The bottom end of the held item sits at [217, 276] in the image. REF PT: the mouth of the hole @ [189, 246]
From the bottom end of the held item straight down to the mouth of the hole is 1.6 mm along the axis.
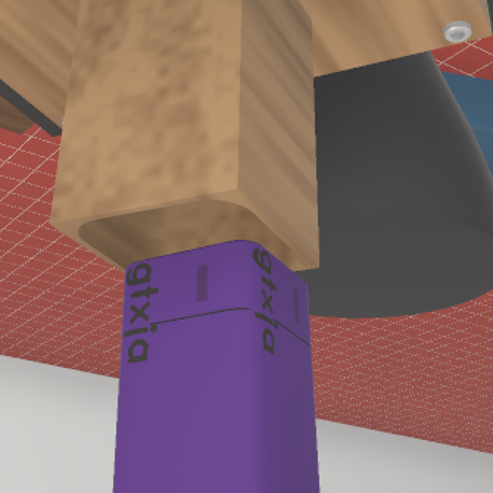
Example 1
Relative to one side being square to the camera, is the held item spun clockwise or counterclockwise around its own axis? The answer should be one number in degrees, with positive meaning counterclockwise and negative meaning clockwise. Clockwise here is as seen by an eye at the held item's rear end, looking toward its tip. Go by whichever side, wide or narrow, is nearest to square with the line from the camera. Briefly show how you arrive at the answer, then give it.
Across its tip, its midline runs from [154, 289] to [285, 262]
Square to the camera, that would run from [144, 276] to [291, 276]
So it's rolled about 28° counterclockwise
So: 28
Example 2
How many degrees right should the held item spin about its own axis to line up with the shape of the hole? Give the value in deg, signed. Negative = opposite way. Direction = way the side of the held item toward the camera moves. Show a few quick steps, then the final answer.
Across its tip, its midline runs from [154, 289] to [285, 262]
Matched to the hole, that would run from [153, 288] to [286, 263]
So it's rolled about 2° left
So: 2
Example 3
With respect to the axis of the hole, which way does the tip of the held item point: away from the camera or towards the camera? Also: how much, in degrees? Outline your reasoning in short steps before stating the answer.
Tip at [217, 276]
30 mm back along its center line: [218, 478]
If it were straight, that would be at [211, 479]
The difference has a component of 0.7 px towards the camera
At about 1.3 px/mm, that's 0.7 / 1.3 = 0.5 mm
Its rear end leans asin(0.5 / 30) = 1° that way, so its tip points away from the camera
So: away, 1°
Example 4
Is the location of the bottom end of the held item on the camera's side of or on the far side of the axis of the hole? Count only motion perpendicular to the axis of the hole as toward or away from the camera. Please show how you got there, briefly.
Tip at [217, 276], hole at [189, 246]
Gap along the axis ≈ 1.6 mm
Pushed straight in, it lands at [218, 266]
Its miss has a component of 19.0 px away from the camera
Scale that way ≈ 2.43 px/mm
Offset = 19.0 / 2.43 = 7.8 mm
So: far side
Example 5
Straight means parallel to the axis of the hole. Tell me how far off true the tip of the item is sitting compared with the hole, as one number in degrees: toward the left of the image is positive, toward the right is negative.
2°
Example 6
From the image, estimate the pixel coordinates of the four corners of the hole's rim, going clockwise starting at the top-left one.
[61, 225], [233, 193], [309, 265], [154, 288]
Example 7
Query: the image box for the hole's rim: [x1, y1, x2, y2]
[61, 193, 309, 288]
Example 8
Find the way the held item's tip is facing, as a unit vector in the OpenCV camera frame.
[0.00, -0.82, 0.57]
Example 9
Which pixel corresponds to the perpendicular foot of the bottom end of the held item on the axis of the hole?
[189, 256]
